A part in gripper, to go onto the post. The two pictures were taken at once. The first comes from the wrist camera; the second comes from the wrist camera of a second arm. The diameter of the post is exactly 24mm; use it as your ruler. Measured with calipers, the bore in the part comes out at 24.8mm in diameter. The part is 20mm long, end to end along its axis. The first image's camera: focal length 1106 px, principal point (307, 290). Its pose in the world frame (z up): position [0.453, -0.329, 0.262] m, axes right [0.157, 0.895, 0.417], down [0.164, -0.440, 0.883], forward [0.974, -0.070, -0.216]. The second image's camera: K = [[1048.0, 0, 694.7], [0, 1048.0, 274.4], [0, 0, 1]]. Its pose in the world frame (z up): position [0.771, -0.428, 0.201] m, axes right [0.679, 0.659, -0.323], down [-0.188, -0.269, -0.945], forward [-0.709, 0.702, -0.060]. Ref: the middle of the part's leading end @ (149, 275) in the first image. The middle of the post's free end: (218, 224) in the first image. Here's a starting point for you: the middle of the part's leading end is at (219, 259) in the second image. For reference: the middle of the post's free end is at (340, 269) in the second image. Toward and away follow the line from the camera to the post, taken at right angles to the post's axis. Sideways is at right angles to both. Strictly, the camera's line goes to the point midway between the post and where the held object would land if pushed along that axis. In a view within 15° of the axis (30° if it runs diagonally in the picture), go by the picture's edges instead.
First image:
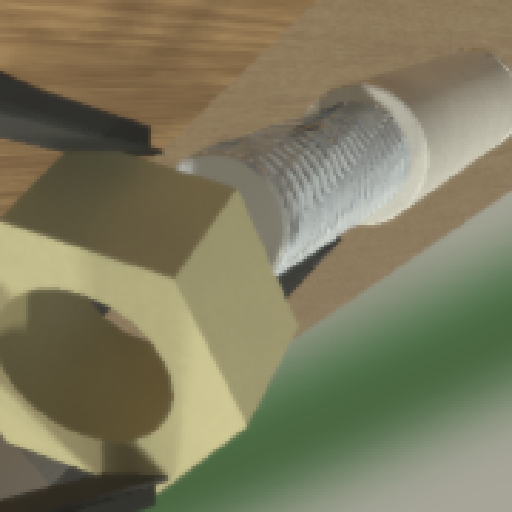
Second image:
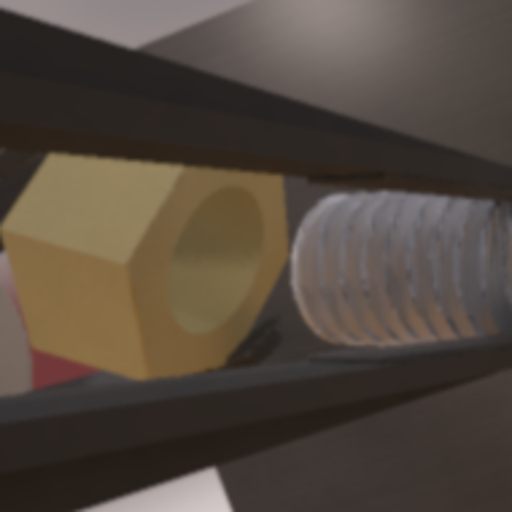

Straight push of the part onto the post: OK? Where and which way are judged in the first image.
No. Tilt the part's back end 18 deg toward the top of the picture and 8 deg to the near side, pivoting on its leading end. Shift the part 2.2 mm toward the top of the picture and 1.0 mm to the near side. Then guide it straight on.
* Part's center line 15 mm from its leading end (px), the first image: (101, 342)
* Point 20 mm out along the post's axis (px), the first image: (157, 254)
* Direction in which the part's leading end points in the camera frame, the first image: [0.31, -0.58, 0.75]
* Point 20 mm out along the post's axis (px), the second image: (239, 270)
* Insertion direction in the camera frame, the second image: [0.94, -0.01, -0.34]
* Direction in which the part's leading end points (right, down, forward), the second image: [0.96, 0.26, -0.12]
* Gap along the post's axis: 22.7 mm
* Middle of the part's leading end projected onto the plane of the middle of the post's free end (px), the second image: (333, 257)
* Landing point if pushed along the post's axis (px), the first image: (220, 239)

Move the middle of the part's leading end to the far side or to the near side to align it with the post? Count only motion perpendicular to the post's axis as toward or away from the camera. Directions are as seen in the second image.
Far side

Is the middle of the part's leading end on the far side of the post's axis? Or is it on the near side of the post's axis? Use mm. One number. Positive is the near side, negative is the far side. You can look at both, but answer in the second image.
1.6
